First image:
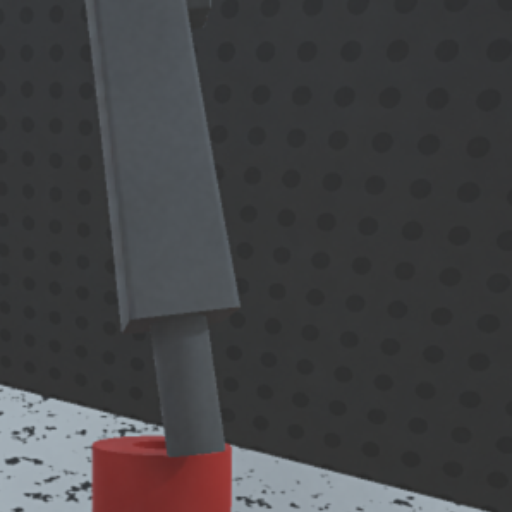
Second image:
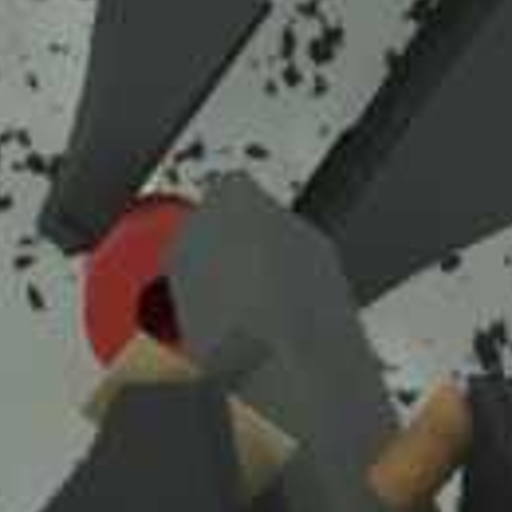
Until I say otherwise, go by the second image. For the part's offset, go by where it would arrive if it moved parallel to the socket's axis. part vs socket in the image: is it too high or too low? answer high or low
high
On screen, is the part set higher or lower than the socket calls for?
higher
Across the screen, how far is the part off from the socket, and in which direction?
4.4 mm to the right
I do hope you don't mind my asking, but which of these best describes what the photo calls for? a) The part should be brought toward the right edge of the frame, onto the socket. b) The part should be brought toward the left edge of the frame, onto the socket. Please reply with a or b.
b
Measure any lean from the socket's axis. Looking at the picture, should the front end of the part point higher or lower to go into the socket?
lower
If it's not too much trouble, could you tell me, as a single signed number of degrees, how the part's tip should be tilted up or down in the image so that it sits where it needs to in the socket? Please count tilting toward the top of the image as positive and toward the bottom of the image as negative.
-10.7°
